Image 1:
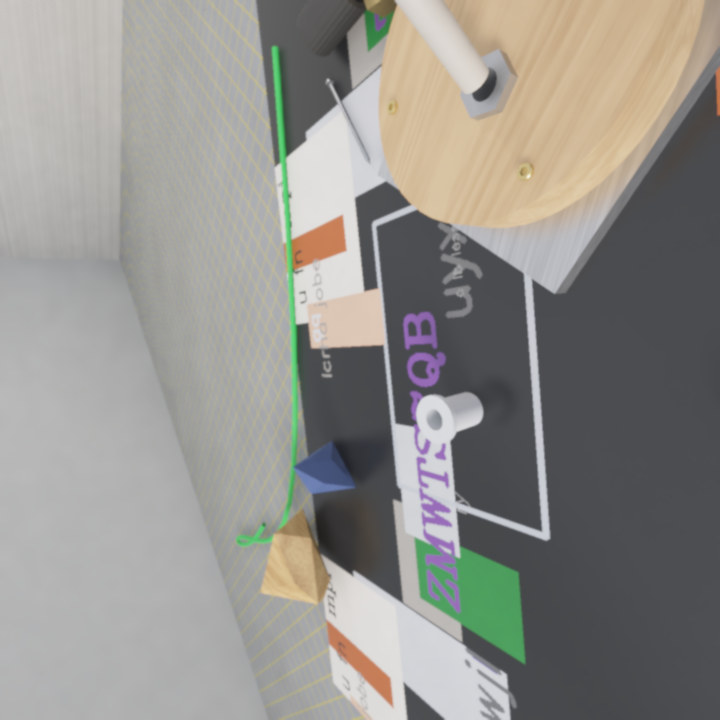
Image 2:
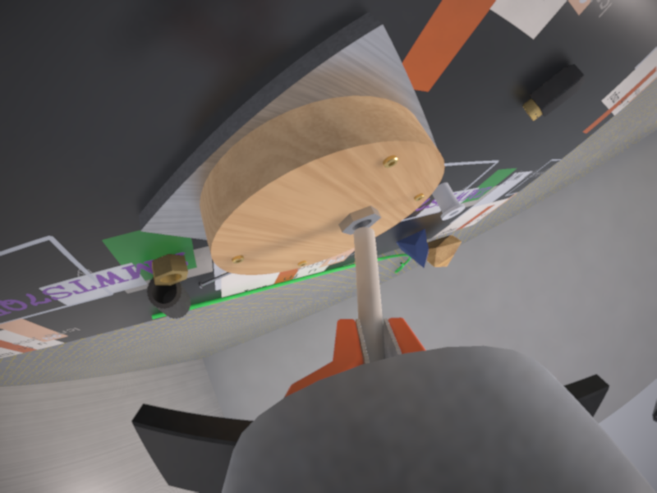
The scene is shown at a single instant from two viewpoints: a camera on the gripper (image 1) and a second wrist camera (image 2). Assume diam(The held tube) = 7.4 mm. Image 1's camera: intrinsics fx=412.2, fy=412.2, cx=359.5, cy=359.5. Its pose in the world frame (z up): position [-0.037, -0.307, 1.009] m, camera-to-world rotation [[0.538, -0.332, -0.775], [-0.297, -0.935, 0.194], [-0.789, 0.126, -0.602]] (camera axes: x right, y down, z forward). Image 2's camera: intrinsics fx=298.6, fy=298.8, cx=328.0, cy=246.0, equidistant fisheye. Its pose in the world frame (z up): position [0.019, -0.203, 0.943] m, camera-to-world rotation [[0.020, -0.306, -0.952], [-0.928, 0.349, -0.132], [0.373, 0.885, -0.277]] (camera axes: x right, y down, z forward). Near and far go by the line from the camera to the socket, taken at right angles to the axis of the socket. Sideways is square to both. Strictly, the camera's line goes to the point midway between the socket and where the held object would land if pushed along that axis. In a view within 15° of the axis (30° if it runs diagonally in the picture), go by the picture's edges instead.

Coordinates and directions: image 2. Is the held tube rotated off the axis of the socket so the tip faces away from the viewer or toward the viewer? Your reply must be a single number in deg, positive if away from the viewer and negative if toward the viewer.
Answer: 19
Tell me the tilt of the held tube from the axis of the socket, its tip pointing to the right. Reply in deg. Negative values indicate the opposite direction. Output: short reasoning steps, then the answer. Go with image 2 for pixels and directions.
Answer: Tip at x=363, y=233
30 mm back along its center line: x=370, y=315
If it were straight, that would be at x=399, y=312
The difference has a component of 27.0 px to the left
At about 3.14 px/mm, that's 27.0 / 3.14 = 8.6 mm
Its back end leans asin(8.6 / 30) = 17° that way, so its tip points to the right
Answer: 17
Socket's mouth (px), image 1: x=483, y=84
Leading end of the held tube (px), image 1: x=475, y=80
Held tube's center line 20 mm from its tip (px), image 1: x=428, y=13
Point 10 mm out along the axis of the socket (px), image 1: x=458, y=73
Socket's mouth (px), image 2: x=362, y=224
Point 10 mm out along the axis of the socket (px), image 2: x=373, y=249
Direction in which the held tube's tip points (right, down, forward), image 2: [-0.01, -0.86, 0.51]
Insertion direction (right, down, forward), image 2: [-0.37, -0.89, 0.28]
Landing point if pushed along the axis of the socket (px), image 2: x=360, y=225
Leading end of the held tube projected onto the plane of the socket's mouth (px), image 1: x=482, y=83
